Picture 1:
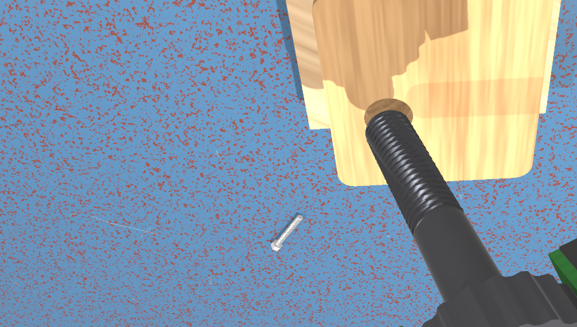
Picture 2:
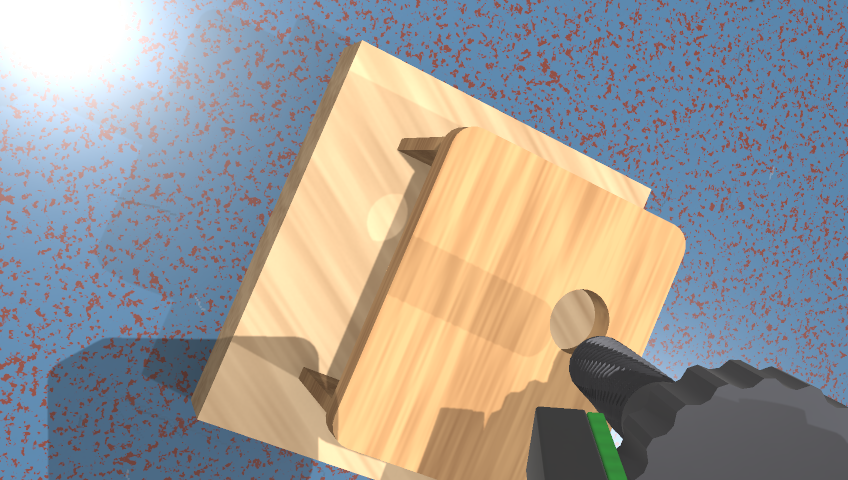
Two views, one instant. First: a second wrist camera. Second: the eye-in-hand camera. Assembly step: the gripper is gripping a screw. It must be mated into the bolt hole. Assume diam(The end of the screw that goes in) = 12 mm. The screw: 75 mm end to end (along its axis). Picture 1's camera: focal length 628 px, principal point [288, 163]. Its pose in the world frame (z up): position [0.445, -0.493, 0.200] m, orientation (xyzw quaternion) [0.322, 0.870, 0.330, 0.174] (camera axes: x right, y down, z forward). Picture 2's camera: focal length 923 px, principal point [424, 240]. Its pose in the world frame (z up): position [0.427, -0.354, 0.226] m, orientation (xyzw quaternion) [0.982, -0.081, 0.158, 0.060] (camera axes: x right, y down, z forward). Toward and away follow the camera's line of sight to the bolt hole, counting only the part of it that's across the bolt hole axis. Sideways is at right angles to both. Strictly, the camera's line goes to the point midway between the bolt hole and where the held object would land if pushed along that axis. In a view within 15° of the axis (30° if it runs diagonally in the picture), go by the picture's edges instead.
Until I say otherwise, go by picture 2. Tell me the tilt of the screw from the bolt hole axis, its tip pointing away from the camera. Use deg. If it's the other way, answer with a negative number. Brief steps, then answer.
Tip at [599, 365]
50 mm back along its center line: [685, 443]
If it were straight, that would be at [782, 446]
The difference has a component of 81.3 px towards the camera
At about 6.03 px/mm, that's 81.3 / 6.03 = 13.5 mm
Its back end leans asin(13.5 / 50) = 16° that way, so its tip points away from the camera
Final answer: +16
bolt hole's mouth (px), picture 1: [388, 117]
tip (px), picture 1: [386, 128]
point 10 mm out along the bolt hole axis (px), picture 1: [389, 141]
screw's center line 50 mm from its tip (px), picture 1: [461, 267]
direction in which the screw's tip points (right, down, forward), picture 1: [-0.16, -0.58, 0.80]
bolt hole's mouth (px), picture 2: [579, 322]
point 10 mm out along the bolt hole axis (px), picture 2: [605, 331]
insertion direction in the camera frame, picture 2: [-0.32, -0.09, 0.94]
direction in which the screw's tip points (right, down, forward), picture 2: [-0.04, -0.07, 1.00]
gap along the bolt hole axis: 12.4 mm
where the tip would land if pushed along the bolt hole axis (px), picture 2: [568, 352]
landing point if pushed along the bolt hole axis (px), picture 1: [385, 99]
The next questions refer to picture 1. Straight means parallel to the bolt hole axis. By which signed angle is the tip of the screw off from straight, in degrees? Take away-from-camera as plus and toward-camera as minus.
+6°
